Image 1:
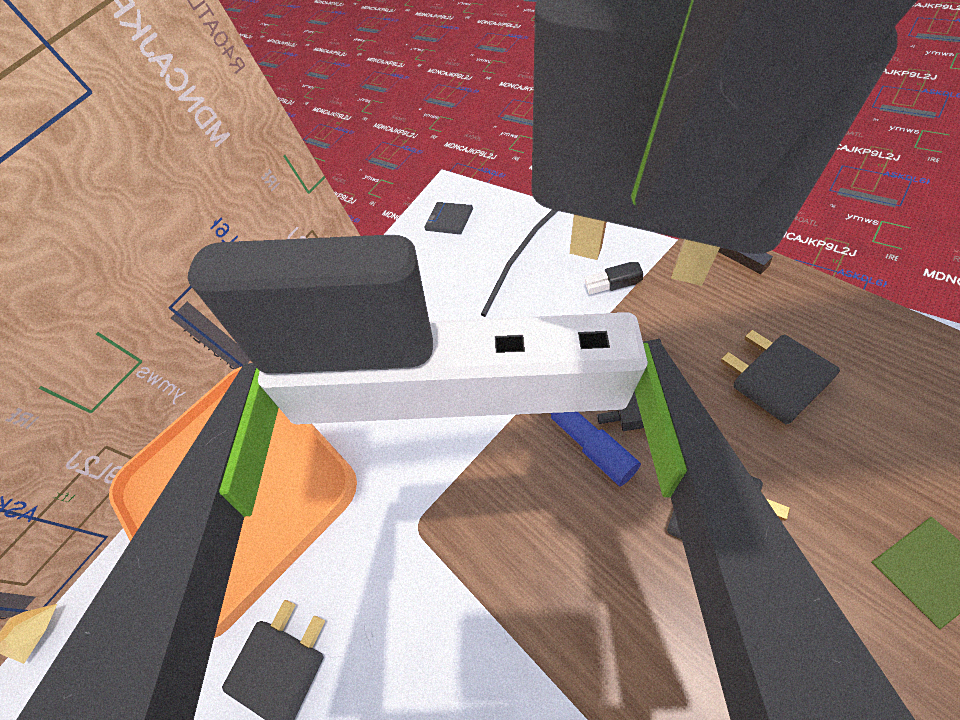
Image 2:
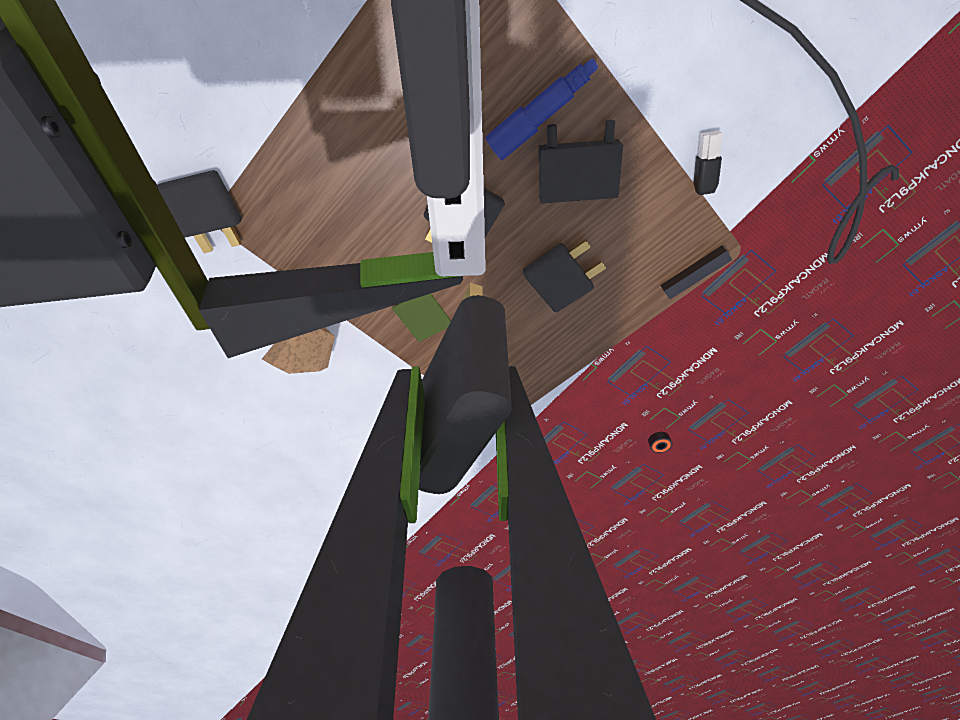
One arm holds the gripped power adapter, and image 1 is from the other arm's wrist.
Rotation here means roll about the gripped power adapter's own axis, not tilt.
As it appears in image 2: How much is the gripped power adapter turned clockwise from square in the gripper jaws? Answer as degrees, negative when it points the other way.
23.8
